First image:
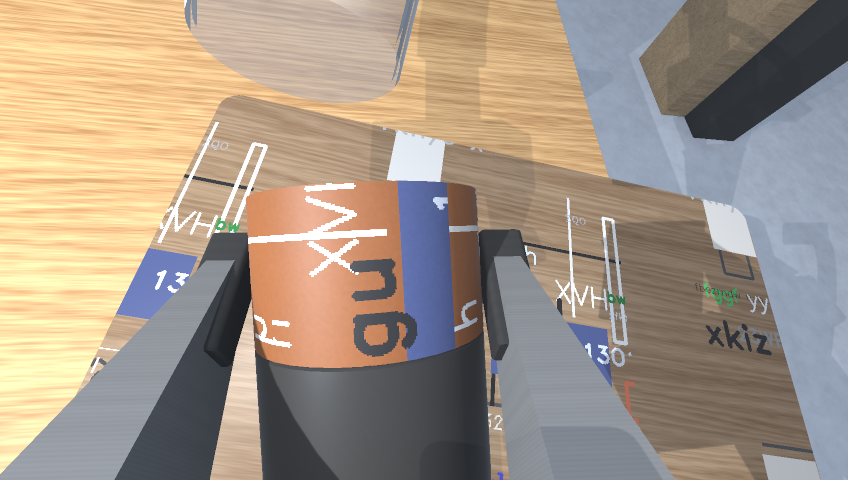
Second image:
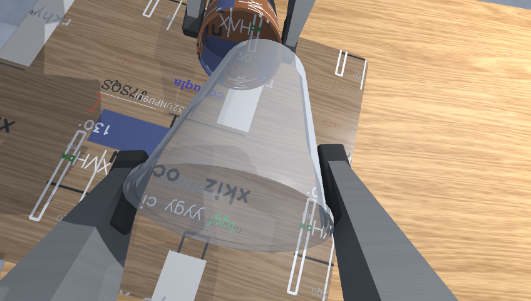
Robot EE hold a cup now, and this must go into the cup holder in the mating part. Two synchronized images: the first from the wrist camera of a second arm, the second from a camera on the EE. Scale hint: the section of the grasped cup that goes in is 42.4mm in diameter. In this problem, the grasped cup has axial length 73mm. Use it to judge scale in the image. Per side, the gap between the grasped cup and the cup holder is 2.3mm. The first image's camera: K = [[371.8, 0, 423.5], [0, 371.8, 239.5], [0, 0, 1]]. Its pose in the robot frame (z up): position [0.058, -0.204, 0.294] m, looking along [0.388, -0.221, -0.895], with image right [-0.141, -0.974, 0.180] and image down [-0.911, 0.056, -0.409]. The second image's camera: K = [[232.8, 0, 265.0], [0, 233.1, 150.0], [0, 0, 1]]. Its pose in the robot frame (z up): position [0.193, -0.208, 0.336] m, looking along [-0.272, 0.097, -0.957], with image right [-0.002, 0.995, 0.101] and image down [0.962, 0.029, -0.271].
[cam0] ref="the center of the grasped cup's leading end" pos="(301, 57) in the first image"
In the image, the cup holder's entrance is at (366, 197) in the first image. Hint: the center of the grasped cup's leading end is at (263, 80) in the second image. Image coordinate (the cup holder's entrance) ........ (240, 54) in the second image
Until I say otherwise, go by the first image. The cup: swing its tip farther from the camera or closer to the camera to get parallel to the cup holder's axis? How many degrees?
Farther, 3°
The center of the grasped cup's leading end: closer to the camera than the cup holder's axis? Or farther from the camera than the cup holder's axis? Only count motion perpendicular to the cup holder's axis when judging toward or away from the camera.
Closer
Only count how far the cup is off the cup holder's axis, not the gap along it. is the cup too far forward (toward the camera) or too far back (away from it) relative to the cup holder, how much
too far forward, 3 mm
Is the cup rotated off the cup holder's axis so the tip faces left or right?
Left
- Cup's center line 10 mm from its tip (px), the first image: (307, 13)
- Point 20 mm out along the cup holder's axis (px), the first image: (361, 109)
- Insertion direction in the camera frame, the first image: [0.05, 1.00, 0.01]
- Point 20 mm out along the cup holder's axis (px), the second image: (239, 73)
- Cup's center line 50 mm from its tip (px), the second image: (243, 162)
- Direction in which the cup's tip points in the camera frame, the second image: [0.14, -0.78, 0.61]
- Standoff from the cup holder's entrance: 30 mm
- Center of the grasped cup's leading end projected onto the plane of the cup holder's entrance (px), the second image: (261, 51)
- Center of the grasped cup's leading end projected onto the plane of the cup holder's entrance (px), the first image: (310, 197)
